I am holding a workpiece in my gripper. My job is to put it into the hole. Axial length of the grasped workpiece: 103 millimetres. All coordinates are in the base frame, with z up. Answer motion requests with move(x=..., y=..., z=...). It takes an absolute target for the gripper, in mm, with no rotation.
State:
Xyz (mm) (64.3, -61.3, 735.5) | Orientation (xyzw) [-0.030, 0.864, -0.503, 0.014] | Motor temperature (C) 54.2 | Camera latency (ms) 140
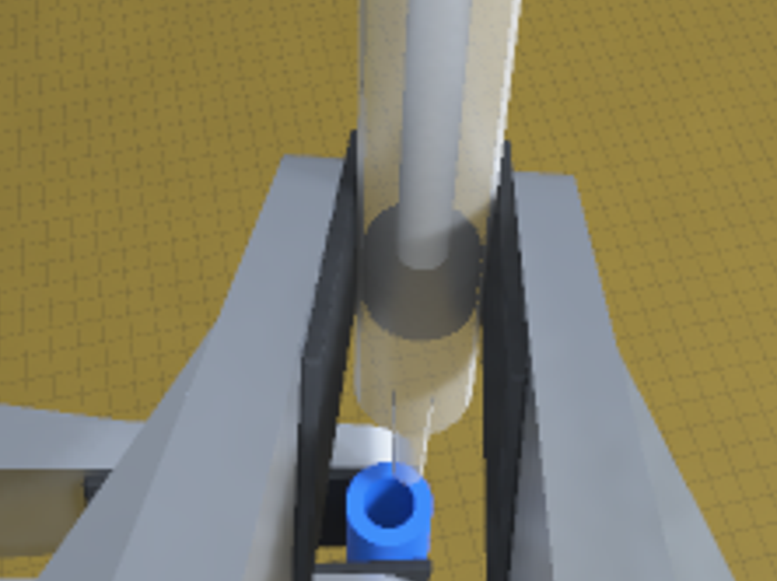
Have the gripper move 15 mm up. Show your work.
Now at (64.3, -61.3, 735.5)
Move by (0.0, 0.0, 15.0)
x: 64.3 + 0.0 = 64.3
y: -61.3 + 0.0 = -61.3
z: 735.5 + 15.0 = 750.5
Final answer: move(x=64.3, y=-61.3, z=750.5)
